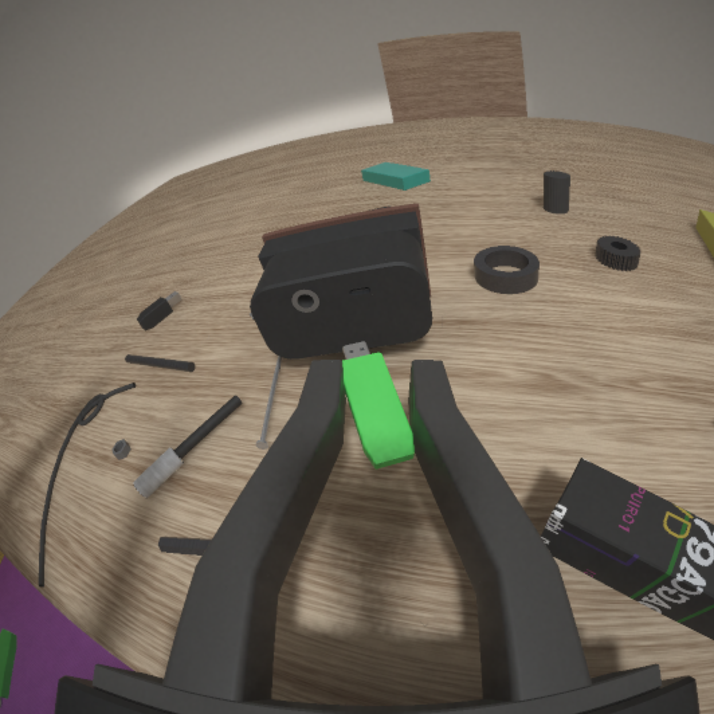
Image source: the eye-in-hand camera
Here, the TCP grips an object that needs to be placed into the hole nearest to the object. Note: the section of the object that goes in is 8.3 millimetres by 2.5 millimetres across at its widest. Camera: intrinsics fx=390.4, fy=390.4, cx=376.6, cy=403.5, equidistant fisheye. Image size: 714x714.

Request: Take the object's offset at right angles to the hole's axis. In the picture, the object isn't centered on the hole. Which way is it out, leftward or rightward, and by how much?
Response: Leftward, 1 mm
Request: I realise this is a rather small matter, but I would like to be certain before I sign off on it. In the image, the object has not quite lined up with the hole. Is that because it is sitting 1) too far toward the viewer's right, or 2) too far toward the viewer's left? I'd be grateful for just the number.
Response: 2
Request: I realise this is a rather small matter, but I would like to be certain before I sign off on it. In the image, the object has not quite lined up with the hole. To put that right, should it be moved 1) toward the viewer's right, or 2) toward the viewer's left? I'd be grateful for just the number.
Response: 1
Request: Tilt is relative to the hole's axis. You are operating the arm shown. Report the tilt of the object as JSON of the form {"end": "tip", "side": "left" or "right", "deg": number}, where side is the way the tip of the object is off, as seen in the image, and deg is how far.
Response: {"end": "tip", "side": "left", "deg": 18}
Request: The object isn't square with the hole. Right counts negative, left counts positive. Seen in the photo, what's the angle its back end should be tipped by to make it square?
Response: 18°
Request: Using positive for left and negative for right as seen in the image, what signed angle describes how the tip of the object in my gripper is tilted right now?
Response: 18°
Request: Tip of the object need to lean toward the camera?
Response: No
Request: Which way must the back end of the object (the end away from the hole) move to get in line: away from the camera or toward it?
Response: Toward it
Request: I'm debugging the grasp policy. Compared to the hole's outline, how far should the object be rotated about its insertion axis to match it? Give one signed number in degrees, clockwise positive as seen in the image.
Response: -11°
